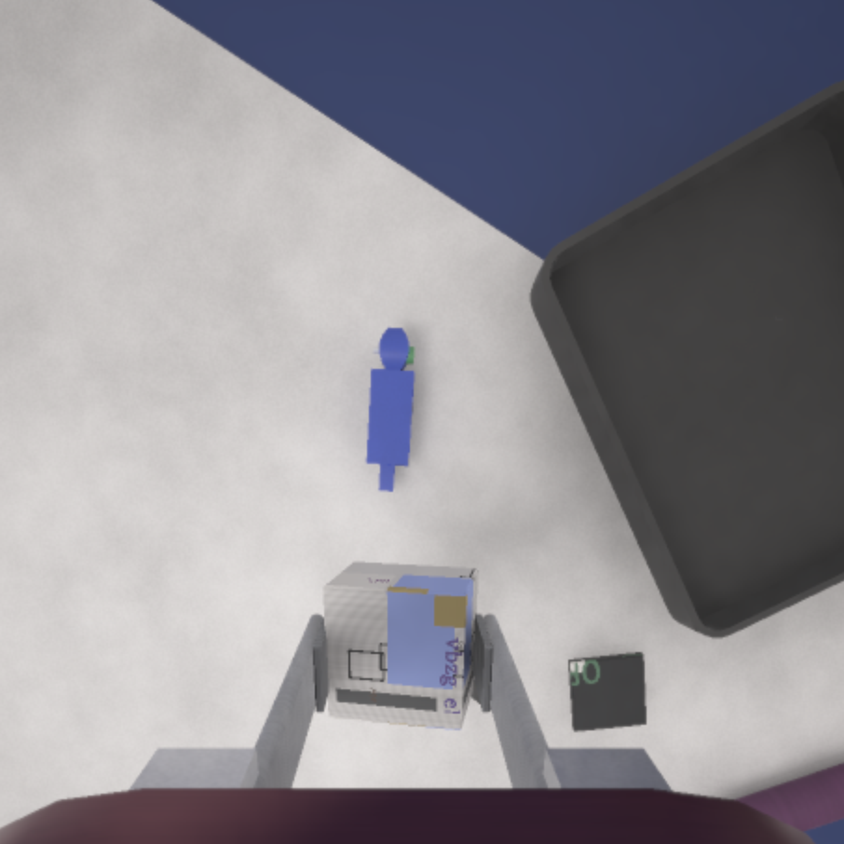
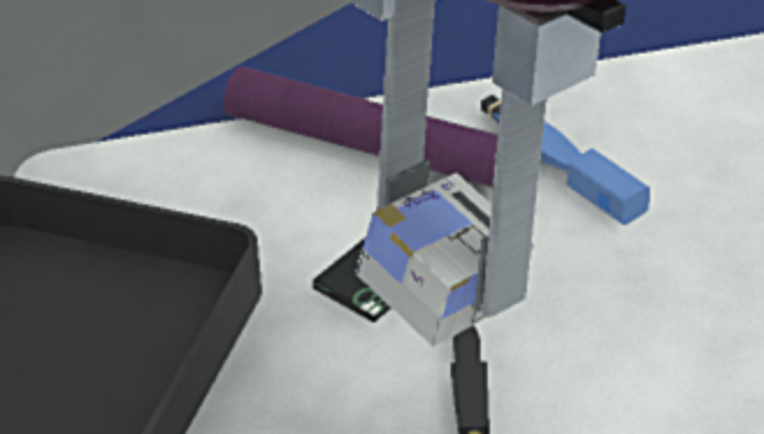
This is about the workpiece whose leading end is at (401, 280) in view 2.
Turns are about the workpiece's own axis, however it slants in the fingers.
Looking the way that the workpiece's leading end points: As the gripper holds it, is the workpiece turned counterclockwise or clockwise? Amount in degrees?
counterclockwise, 12°
